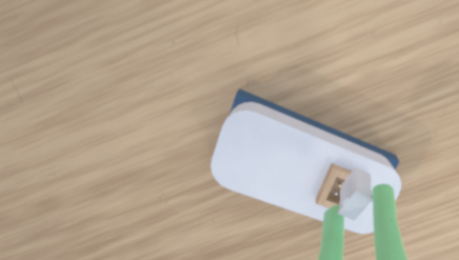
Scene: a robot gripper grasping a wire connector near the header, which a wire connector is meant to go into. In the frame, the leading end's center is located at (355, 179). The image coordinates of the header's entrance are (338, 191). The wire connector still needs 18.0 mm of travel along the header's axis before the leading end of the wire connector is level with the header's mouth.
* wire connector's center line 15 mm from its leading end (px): (355, 206)
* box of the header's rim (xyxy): [325, 176, 351, 205]
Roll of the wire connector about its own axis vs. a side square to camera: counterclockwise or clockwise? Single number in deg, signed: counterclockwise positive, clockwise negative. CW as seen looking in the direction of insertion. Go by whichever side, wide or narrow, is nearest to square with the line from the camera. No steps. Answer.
-31
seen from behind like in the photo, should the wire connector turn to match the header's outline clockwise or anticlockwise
anticlockwise
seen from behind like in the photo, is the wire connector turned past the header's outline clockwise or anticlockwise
clockwise
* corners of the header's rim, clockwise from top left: (336, 176), (351, 182), (340, 205), (325, 200)
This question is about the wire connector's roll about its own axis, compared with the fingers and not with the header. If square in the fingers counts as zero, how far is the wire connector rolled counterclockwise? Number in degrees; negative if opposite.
26
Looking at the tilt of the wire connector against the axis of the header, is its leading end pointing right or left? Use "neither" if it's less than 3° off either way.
right
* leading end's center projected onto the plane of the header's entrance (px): (349, 164)
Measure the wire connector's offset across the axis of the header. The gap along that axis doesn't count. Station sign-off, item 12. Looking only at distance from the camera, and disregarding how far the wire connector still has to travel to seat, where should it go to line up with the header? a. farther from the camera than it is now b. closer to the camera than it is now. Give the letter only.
a
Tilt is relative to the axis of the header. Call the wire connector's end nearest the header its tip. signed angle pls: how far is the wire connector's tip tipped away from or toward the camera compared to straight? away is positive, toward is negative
-16°
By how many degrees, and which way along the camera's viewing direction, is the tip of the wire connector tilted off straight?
16° toward the camera
